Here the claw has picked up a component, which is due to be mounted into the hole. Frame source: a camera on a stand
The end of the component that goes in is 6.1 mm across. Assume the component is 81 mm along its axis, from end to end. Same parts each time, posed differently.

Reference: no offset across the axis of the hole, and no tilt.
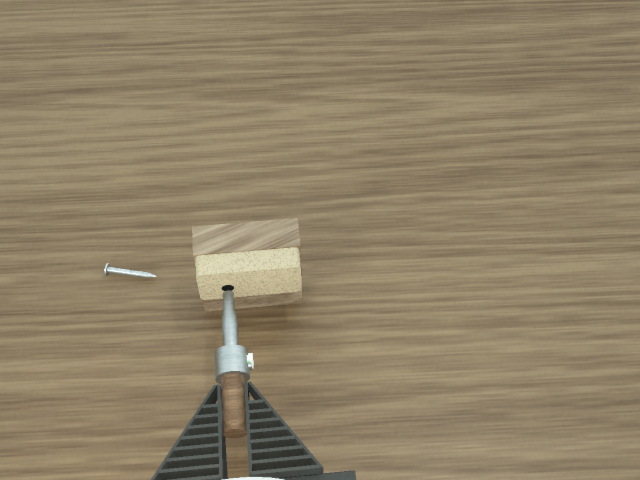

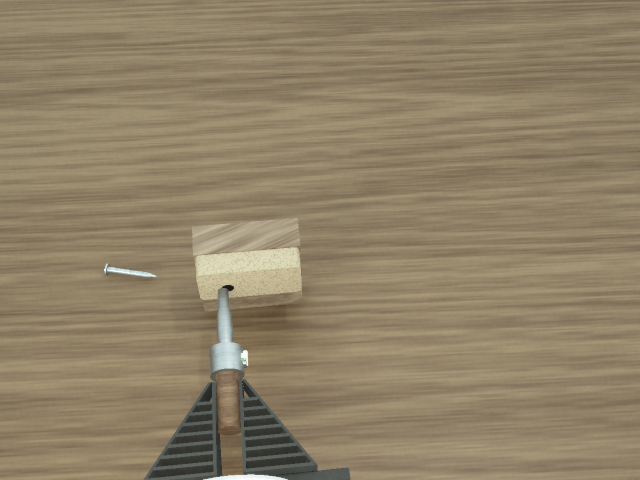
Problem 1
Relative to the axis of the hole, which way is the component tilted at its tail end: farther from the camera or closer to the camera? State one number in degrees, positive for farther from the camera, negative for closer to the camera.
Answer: 0
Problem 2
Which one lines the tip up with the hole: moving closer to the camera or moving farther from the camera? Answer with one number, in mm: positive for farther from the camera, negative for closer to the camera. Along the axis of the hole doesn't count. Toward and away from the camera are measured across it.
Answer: 0.1
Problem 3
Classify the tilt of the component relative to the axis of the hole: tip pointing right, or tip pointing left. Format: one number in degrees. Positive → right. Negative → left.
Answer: 0
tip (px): x=222, y=290
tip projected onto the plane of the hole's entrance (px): x=222, y=288
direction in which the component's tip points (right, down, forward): [-0.10, -0.83, 0.55]

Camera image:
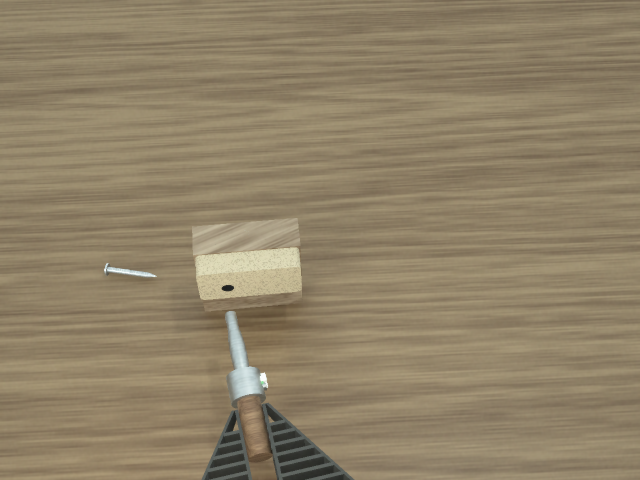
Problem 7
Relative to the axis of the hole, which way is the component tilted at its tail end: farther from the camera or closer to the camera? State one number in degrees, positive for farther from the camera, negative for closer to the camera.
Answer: 1
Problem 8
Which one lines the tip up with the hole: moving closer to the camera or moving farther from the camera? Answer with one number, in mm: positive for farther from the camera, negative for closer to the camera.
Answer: 3.6
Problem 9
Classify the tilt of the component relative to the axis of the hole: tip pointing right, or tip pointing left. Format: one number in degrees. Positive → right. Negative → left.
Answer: -8
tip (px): x=230, y=313
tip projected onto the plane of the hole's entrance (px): x=228, y=284
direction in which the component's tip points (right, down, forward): [-0.24, -0.82, 0.52]

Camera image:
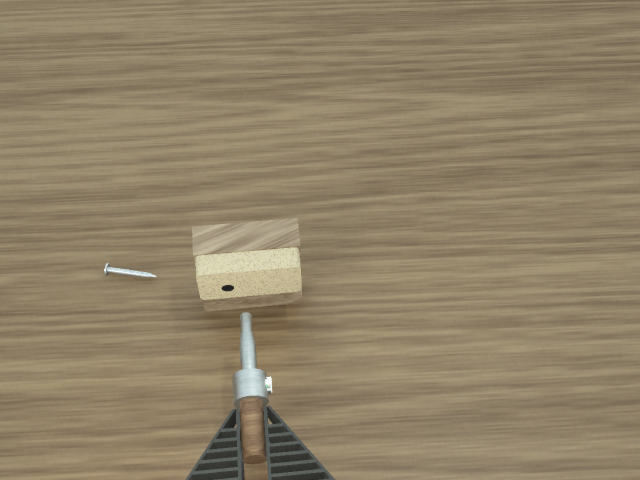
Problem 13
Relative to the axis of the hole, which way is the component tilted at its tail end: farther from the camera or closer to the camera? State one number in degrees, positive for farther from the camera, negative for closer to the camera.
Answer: 0
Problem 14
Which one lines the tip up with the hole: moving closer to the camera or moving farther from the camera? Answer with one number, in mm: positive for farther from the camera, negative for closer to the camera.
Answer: 0.0
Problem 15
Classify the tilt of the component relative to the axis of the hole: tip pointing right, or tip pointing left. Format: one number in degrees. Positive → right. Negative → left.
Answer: 0
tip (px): x=245, y=314
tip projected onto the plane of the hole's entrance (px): x=243, y=287
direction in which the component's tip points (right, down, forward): [-0.10, -0.82, 0.56]

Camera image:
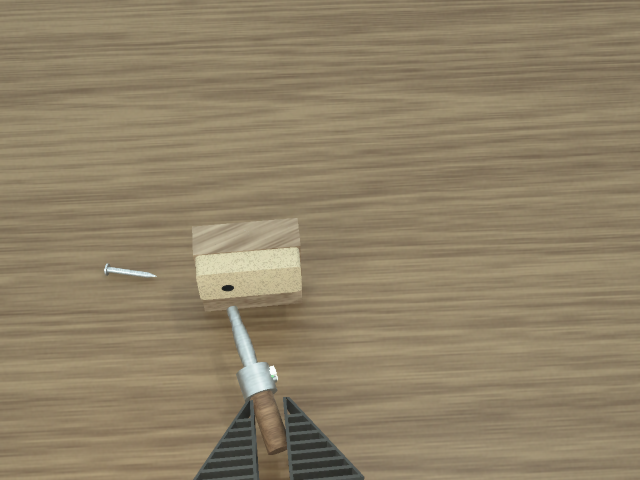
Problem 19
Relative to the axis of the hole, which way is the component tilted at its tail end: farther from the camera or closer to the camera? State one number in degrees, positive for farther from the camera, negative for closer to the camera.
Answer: 8
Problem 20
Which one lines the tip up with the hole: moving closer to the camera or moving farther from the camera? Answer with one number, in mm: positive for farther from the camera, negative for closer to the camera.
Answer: 0.1
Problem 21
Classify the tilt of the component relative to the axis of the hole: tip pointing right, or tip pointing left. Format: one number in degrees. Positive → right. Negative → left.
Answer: -14
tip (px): x=231, y=308
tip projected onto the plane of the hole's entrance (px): x=230, y=287
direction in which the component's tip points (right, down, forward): [-0.34, -0.86, 0.39]

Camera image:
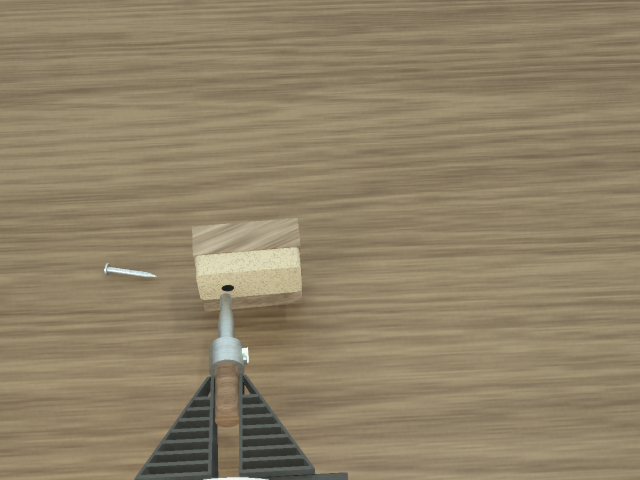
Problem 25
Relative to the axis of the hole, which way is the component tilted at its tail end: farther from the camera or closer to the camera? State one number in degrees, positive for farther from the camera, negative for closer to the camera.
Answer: -13
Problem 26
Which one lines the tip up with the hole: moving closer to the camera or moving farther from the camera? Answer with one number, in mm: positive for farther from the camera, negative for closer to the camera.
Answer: -0.1
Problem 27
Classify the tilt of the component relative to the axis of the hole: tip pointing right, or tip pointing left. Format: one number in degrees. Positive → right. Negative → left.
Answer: 1
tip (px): x=225, y=296
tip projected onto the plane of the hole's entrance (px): x=225, y=288
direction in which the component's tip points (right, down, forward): [-0.09, -0.68, 0.73]

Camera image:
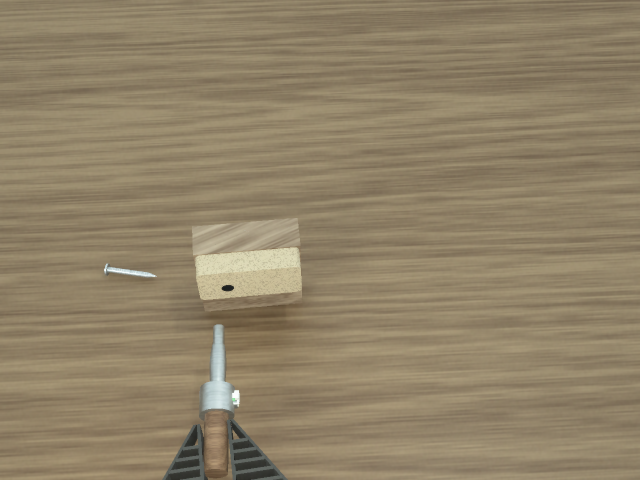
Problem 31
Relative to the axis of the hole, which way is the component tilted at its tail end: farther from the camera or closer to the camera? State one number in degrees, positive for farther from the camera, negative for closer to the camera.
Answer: -1
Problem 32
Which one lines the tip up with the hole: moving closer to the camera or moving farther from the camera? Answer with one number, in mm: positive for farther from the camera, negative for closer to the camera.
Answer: -0.4
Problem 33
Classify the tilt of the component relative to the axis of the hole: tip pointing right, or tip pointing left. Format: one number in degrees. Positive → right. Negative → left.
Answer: 3
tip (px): x=218, y=327
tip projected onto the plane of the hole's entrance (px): x=217, y=289
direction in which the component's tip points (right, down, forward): [-0.04, -0.81, 0.58]
